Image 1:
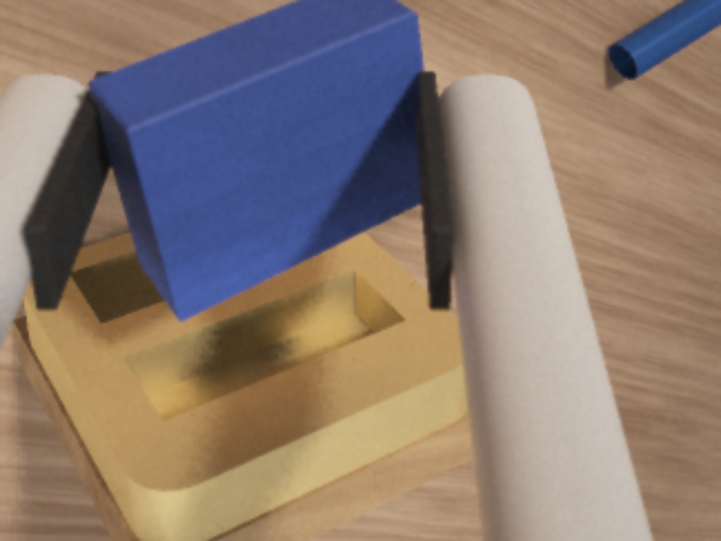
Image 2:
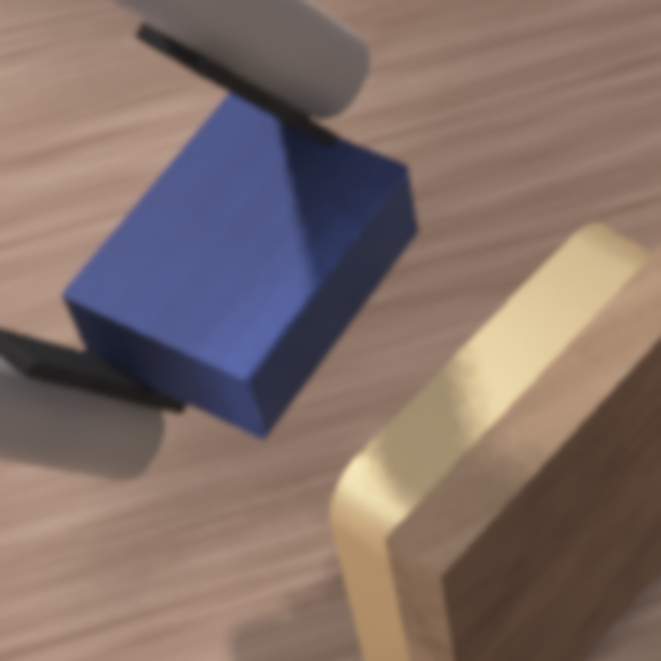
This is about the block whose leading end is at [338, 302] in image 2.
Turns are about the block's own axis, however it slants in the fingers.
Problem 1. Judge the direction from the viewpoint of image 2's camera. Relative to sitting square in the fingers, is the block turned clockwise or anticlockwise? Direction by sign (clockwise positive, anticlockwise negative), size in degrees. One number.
31
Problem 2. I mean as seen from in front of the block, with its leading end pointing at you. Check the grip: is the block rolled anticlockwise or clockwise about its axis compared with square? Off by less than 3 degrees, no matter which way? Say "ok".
clockwise
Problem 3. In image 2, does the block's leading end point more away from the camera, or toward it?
toward
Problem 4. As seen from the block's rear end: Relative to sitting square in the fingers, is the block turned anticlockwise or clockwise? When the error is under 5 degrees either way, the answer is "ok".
anticlockwise
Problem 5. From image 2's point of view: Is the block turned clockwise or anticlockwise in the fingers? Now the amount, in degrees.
31 degrees clockwise
